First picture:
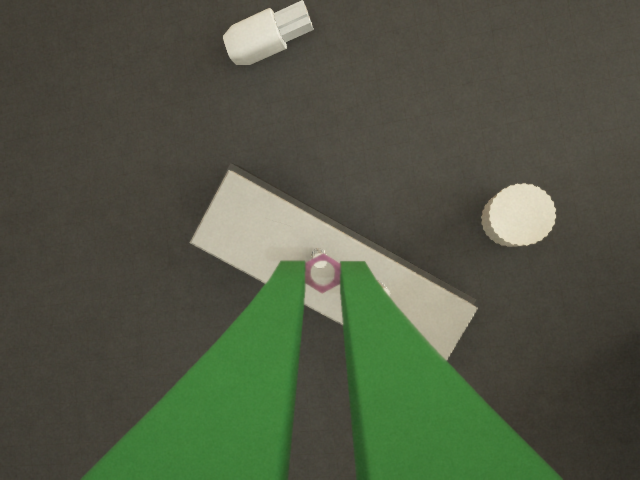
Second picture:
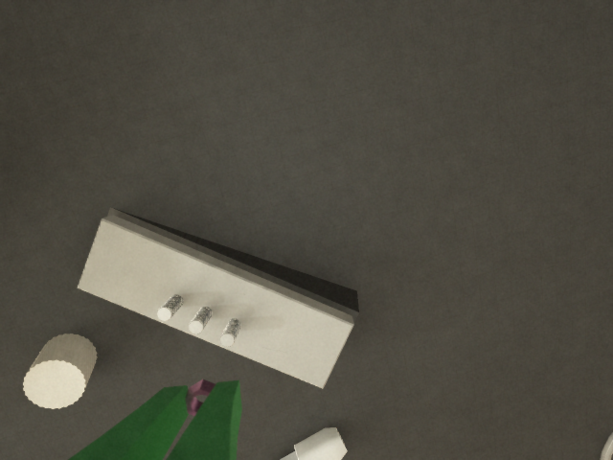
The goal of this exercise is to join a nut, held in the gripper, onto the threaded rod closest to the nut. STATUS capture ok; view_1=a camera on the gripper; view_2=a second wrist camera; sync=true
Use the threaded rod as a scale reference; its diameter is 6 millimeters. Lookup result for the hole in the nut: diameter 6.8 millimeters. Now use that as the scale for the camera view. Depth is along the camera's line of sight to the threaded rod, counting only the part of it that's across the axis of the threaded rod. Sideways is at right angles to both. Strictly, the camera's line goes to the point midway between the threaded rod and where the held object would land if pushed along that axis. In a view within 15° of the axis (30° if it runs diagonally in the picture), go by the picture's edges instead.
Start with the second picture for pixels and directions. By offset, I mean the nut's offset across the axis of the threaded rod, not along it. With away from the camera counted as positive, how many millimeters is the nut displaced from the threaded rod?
1.7 mm
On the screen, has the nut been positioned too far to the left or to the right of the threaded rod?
It has been positioned too far to the right.
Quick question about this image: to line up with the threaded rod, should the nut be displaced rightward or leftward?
It should be displaced leftward.
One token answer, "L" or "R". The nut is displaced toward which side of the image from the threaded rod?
R
